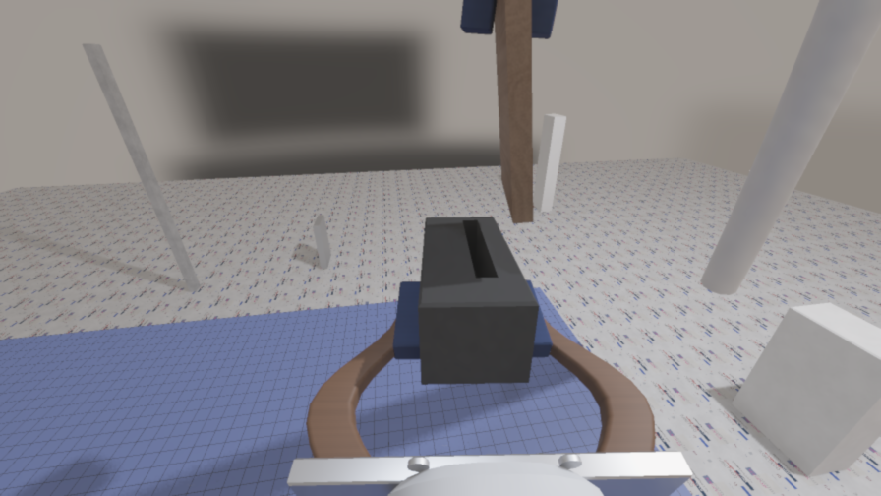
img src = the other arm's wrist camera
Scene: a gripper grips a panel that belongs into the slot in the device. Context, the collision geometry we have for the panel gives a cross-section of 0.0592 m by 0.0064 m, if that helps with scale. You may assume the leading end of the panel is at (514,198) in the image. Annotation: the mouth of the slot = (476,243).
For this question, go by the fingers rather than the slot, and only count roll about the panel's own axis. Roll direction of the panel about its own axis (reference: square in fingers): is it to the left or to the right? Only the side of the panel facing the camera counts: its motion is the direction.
Right
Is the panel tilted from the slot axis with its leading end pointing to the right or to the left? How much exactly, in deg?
Right, 6.4°
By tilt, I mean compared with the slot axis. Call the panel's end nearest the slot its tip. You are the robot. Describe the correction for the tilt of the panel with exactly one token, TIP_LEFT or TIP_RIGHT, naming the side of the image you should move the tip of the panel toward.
TIP_LEFT
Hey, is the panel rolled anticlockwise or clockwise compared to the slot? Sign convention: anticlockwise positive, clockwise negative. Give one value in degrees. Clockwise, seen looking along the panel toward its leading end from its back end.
-7.0
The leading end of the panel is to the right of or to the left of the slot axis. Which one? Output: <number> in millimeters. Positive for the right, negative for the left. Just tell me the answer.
14.1
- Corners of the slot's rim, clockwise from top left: (462,220), (477,220), (498,277), (475,277)
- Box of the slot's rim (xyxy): [462, 220, 498, 277]
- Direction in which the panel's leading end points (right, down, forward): [0.12, 0.91, 0.40]
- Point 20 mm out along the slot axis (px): (478,197)
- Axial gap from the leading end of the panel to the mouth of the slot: 19.5 mm
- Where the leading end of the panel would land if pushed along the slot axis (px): (510,243)
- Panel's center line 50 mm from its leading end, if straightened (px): (526,54)
